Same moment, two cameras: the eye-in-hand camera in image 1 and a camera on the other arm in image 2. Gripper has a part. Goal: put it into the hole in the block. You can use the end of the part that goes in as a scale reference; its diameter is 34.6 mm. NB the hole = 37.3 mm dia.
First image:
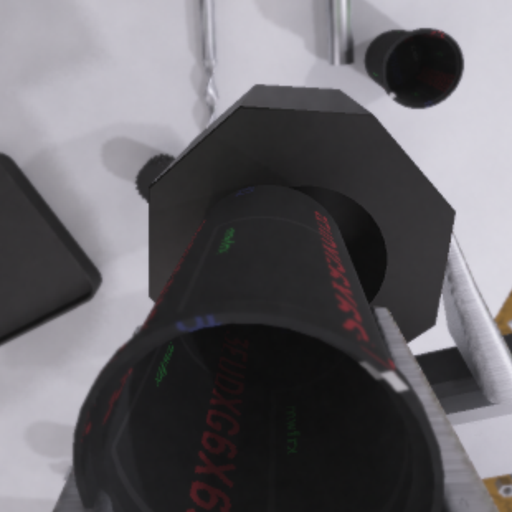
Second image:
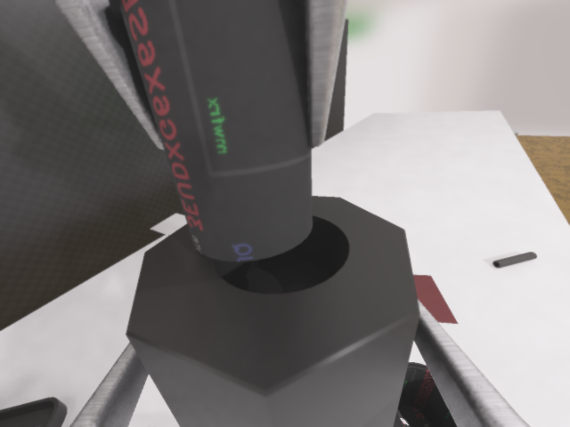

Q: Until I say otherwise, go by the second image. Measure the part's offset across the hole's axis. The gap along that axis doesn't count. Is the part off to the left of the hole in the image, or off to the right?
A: It's off to the left.
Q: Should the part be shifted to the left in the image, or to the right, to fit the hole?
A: It should be shifted to the right.
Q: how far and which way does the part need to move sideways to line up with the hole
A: 6.8 mm right
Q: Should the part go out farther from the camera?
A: No
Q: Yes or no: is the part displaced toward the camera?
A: No
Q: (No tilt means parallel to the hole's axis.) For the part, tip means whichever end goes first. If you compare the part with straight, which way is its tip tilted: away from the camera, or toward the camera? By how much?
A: Toward the camera, 2 degrees
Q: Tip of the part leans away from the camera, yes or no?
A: No
